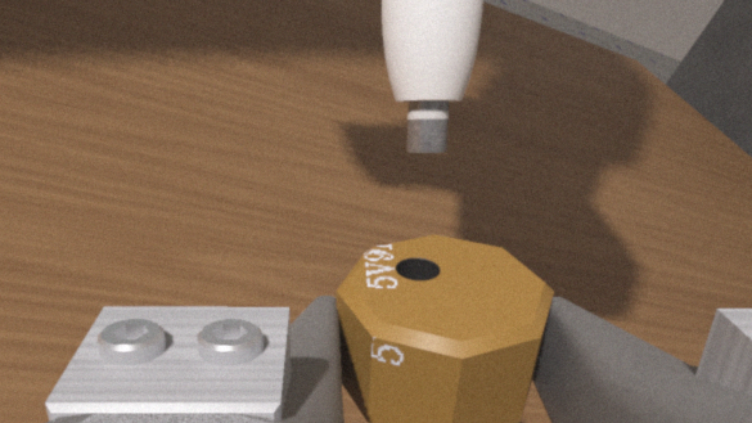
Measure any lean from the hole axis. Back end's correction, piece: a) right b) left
a
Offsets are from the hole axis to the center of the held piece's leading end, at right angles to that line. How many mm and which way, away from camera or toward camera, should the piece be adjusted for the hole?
14 mm toward the camera.
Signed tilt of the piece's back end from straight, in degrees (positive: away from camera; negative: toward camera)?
+20°
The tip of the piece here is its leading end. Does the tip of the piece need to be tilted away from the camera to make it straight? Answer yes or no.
yes
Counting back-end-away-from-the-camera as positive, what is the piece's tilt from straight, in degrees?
20 degrees
